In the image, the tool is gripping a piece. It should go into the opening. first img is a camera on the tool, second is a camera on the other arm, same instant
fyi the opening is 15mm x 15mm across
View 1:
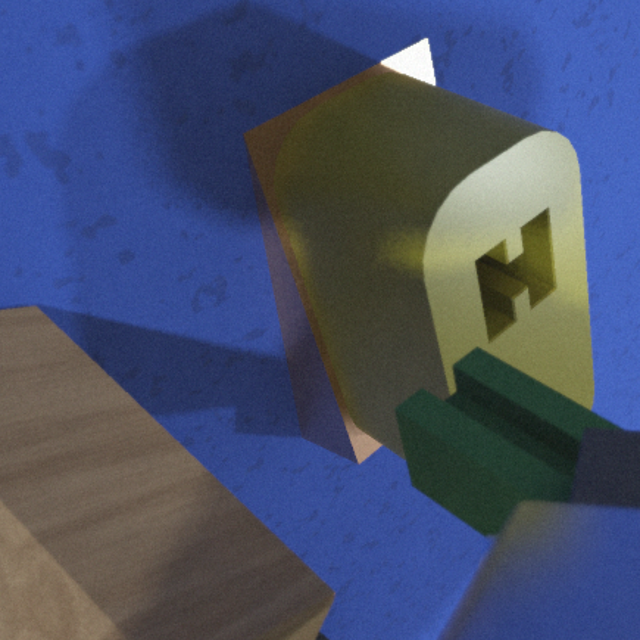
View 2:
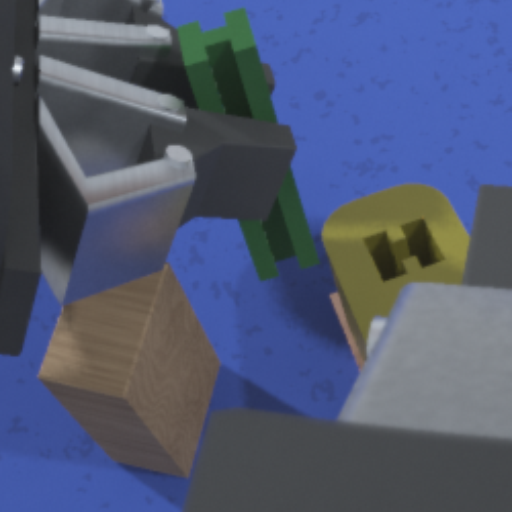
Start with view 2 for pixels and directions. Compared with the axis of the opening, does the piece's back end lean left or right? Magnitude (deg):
0°
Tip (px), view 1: (444, 416)
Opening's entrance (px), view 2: (403, 248)

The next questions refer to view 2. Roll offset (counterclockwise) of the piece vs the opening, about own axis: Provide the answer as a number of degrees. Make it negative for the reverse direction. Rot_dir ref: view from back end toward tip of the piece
-3

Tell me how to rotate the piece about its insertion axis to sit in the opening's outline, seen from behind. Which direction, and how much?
Counterclockwise, 3 degrees

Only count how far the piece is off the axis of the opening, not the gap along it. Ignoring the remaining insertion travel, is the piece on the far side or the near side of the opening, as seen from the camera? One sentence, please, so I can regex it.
It is on the near side.

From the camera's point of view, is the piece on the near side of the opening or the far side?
The near side.
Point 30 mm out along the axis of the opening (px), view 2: (382, 153)
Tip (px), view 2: (283, 251)
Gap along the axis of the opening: 11 mm
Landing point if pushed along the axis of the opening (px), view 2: (294, 284)
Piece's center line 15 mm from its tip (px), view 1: (534, 473)
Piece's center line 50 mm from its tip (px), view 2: (227, 75)
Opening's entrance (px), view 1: (518, 275)

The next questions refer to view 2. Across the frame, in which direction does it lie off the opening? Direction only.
left

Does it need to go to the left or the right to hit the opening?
right
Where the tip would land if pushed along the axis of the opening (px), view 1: (383, 377)
